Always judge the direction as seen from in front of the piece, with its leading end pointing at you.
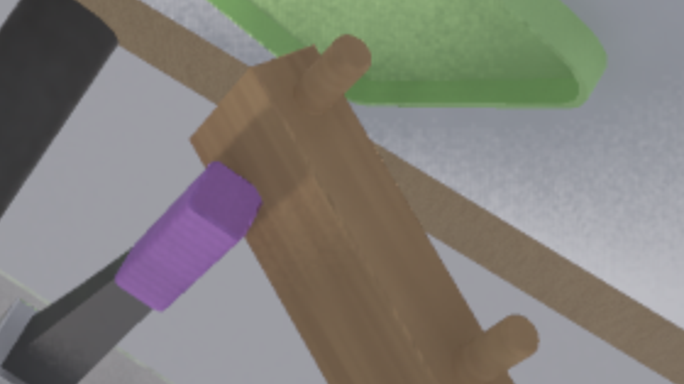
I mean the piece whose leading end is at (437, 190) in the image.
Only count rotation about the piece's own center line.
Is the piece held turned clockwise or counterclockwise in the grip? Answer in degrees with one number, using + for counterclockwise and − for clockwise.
-32

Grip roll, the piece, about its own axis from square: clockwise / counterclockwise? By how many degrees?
Clockwise, 32°
